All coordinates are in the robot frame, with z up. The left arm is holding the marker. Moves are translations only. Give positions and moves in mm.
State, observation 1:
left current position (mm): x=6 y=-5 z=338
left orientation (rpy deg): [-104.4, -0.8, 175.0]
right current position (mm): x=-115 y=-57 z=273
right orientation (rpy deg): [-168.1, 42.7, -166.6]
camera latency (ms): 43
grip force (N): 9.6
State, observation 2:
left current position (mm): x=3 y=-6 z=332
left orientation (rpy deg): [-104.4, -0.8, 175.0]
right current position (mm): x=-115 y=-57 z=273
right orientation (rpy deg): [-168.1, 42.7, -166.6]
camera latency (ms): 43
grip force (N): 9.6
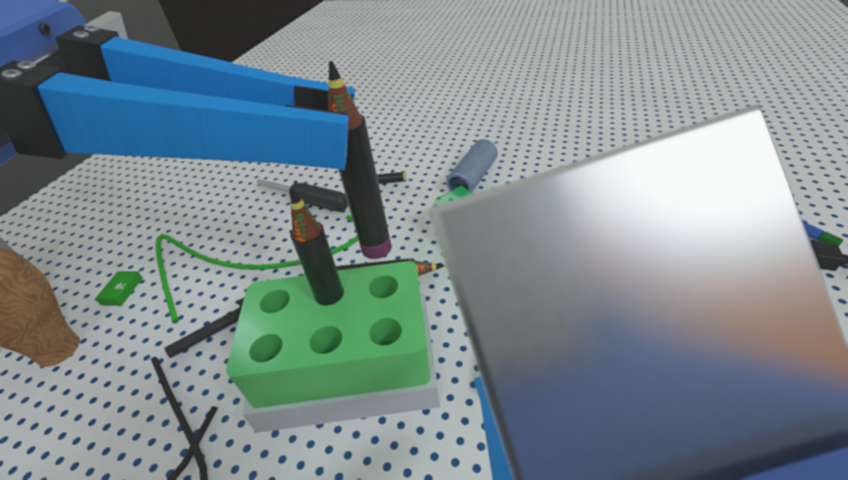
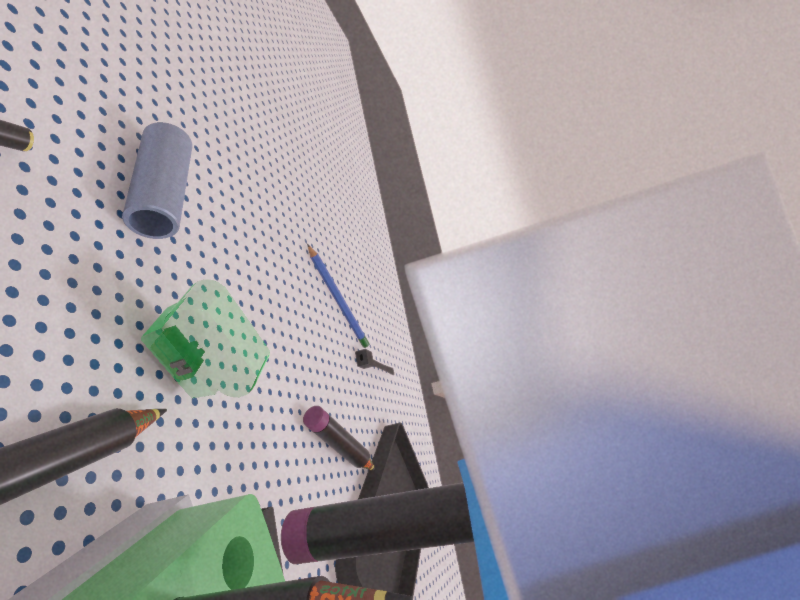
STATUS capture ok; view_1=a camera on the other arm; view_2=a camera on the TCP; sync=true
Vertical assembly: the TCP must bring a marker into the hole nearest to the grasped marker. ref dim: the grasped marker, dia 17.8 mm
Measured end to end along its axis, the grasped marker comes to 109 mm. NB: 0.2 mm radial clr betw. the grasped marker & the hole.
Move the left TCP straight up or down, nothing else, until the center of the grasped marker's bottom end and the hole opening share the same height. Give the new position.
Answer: x=3 y=-6 z=306

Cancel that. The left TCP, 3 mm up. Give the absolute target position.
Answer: x=3 y=-6 z=335
